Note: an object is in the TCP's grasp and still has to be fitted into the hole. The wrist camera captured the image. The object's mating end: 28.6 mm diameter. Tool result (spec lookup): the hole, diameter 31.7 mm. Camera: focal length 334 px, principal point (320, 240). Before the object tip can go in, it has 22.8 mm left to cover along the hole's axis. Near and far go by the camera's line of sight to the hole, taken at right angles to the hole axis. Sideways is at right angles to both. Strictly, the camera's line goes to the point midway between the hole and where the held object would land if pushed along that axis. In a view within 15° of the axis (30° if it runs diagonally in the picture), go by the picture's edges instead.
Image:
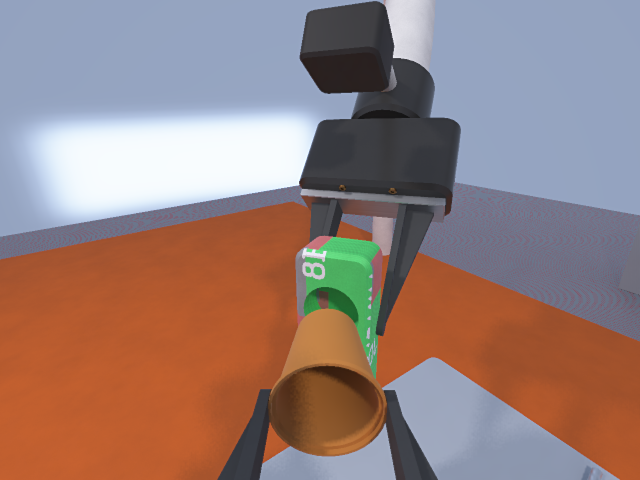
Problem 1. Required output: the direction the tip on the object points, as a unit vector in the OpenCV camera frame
[0.02, -0.32, 0.95]
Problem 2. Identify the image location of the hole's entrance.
(330, 313)
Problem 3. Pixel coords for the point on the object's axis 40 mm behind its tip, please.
(327, 402)
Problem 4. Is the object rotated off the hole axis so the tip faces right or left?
left
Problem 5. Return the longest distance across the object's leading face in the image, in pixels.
61 px
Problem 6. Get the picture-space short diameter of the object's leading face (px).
52 px
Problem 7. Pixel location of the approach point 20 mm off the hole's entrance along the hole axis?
(315, 334)
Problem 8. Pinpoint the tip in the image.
(327, 335)
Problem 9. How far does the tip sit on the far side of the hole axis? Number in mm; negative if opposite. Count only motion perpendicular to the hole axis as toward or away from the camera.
-6
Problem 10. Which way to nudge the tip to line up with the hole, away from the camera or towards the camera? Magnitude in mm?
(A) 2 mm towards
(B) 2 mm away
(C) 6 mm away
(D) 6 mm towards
C
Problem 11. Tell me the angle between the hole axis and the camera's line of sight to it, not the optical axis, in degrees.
37°
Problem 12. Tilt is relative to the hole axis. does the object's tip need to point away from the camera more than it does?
no
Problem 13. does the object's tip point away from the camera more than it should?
yes
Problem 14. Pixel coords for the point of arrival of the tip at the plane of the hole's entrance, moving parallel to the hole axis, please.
(342, 311)
